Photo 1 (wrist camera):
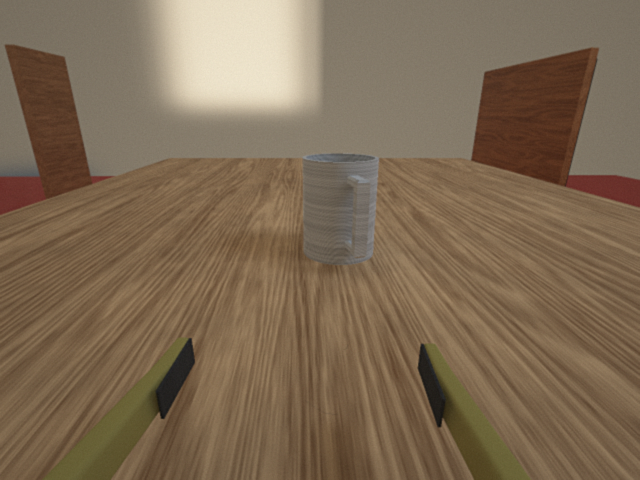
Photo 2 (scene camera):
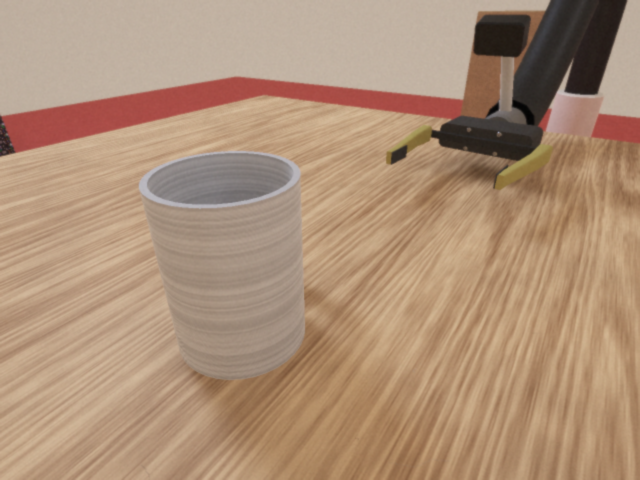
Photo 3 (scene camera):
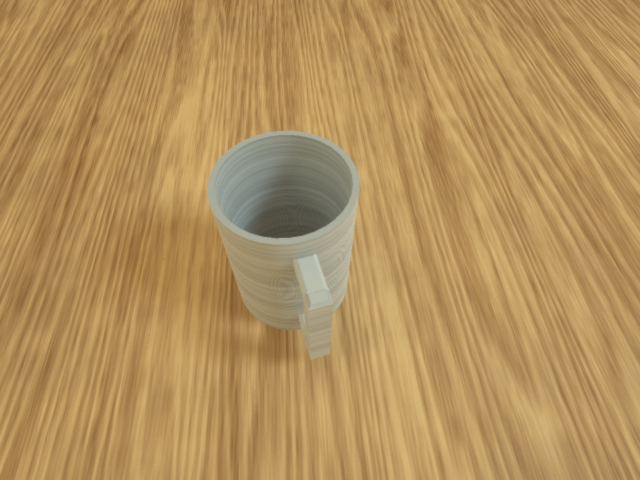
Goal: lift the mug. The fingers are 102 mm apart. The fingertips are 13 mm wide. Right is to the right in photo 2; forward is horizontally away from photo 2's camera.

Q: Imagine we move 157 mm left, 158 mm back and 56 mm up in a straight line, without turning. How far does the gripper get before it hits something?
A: All the way
